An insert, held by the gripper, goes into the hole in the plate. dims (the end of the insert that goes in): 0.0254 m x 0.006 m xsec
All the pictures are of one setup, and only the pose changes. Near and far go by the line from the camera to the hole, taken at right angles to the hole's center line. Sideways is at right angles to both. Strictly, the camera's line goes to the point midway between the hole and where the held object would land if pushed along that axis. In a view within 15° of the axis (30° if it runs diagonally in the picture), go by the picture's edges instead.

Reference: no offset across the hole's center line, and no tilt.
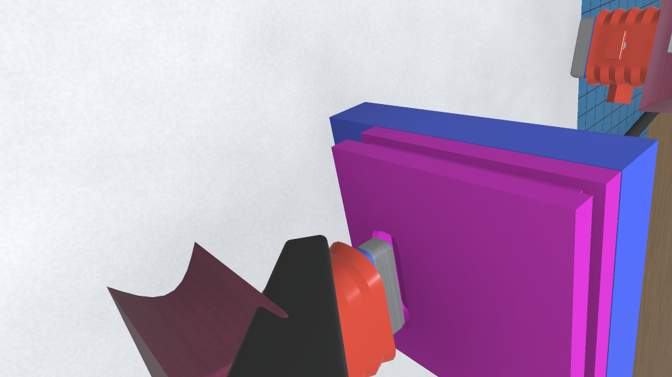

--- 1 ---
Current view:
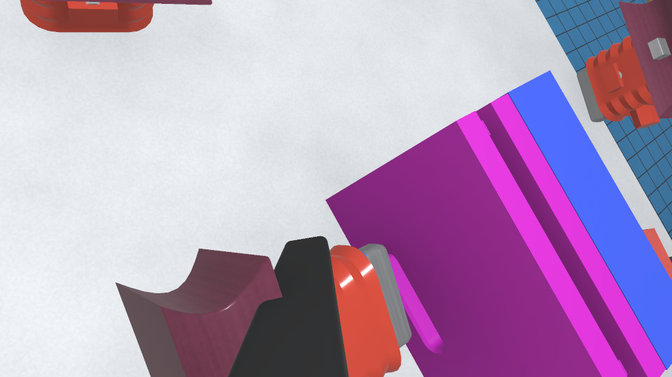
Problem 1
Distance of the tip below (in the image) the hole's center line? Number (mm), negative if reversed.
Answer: -5.1

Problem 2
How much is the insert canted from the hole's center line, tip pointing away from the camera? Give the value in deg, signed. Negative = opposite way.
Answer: +6.7
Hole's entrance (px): (411, 303)

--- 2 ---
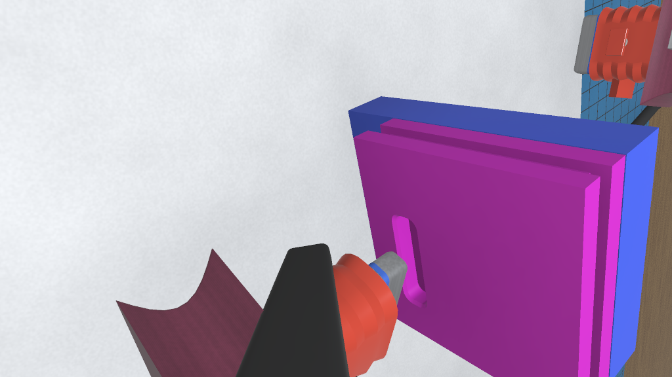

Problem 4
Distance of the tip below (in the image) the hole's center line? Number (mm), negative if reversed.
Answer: +2.2

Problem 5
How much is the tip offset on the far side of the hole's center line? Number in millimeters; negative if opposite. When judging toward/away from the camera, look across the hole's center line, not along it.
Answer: -2.1

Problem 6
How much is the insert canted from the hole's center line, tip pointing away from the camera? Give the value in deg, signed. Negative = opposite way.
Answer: -0.3
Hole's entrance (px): (409, 263)

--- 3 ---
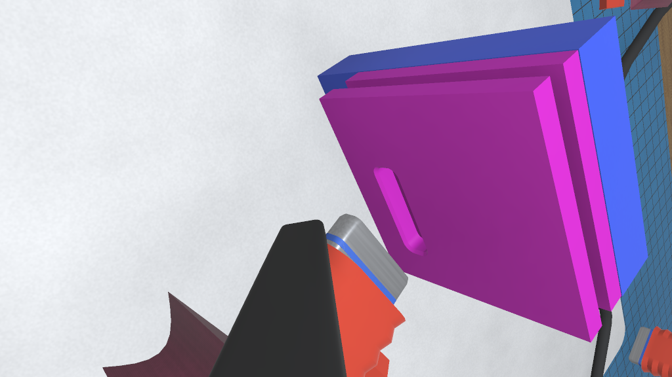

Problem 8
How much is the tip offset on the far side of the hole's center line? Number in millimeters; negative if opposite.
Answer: -5.0

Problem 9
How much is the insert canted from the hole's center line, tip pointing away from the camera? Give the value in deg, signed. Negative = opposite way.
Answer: -8.3
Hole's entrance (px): (401, 213)

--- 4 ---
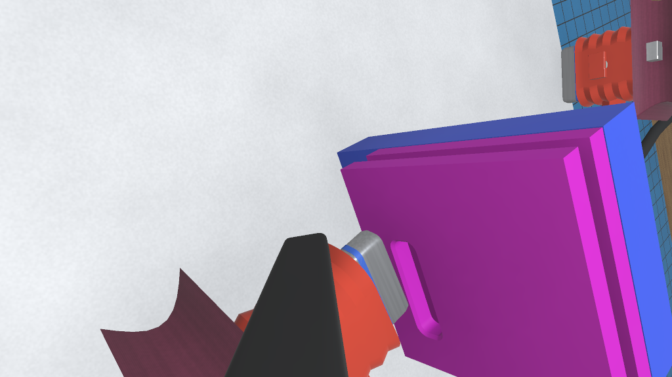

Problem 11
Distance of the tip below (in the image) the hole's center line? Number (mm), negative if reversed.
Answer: -8.0

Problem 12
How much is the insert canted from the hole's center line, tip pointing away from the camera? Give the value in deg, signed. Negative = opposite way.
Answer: -12.1
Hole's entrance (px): (416, 291)

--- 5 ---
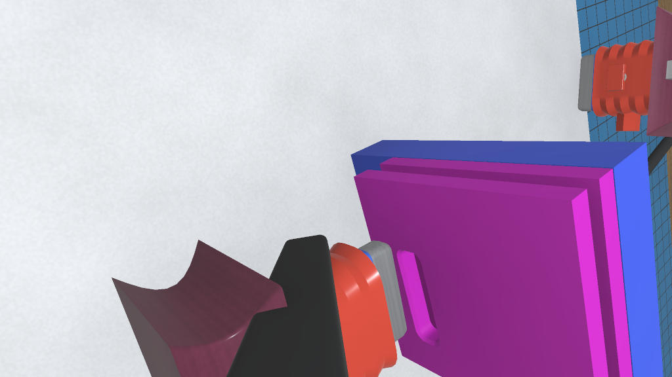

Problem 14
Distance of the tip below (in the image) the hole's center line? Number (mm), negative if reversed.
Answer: -6.1

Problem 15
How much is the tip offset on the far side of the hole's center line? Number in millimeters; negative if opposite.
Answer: -5.0

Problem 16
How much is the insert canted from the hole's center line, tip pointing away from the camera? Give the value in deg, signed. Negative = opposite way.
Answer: +1.5
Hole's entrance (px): (418, 298)

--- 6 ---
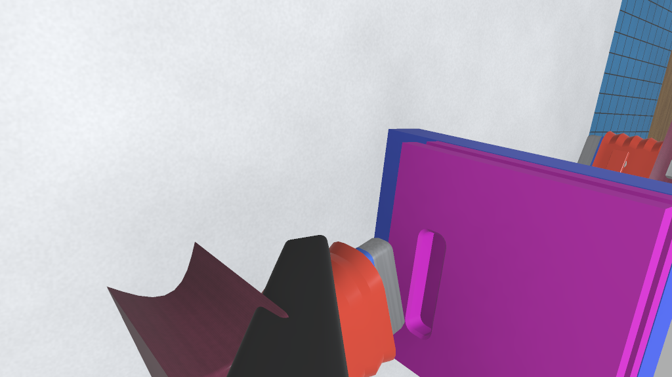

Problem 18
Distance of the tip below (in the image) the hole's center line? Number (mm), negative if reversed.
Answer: -3.1

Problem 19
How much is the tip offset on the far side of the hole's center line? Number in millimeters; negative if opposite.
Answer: +3.4

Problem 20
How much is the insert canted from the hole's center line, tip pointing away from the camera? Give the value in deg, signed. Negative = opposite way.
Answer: -12.5
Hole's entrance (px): (424, 285)

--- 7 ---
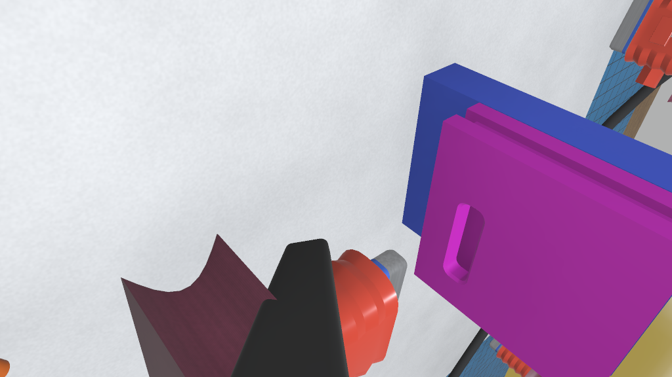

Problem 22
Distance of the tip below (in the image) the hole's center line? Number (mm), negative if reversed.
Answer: -2.0

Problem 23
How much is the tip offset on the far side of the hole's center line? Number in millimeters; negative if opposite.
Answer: +0.4

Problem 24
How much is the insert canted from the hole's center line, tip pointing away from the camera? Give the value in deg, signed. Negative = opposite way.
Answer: +3.8
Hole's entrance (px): (462, 245)
